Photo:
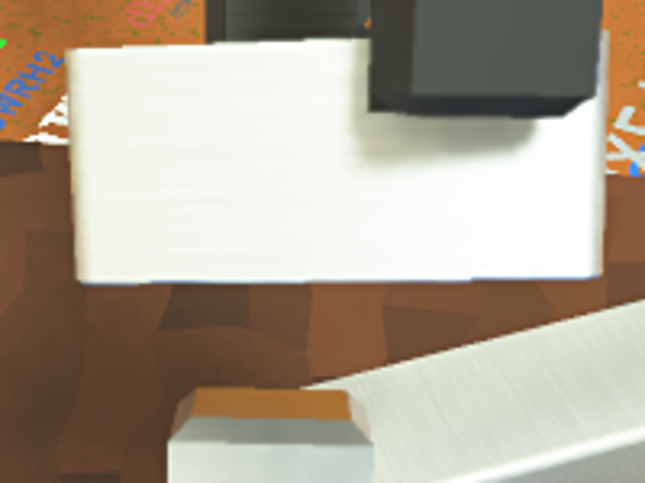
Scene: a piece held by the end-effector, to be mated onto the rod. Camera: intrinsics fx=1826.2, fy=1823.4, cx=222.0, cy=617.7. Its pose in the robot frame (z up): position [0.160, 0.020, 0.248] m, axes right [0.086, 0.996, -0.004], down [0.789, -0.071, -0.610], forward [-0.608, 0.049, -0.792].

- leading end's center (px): (361, 257)
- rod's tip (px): (271, 403)
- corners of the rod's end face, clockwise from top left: (197, 387), (346, 390), (352, 420), (191, 417)
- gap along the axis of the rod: 13 mm
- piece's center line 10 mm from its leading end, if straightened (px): (364, 152)
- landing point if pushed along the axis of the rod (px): (356, 392)

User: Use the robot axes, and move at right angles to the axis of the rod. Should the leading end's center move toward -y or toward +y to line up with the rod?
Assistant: -y

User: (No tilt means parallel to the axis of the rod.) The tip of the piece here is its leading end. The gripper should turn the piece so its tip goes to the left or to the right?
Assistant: So the tip goes to the left.

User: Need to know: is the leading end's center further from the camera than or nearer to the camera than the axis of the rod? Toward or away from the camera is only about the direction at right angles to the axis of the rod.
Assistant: further

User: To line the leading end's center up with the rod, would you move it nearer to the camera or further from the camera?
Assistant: nearer

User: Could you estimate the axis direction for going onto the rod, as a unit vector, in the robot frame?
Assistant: [0.57, -0.07, -0.82]

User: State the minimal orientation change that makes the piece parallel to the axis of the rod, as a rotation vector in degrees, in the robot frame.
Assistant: [-2, 2, -1]

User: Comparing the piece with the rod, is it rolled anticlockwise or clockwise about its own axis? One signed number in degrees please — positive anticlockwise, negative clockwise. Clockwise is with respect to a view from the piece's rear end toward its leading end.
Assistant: -9

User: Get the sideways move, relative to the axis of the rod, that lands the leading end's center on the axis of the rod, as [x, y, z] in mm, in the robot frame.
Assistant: [4.5, -9.0, 3.8]

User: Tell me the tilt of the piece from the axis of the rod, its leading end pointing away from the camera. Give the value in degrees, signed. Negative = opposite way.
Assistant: -1

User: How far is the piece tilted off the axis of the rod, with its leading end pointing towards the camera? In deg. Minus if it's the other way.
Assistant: +1

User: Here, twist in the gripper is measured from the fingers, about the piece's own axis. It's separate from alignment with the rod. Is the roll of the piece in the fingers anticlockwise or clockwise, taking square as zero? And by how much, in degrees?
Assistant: clockwise, 23°
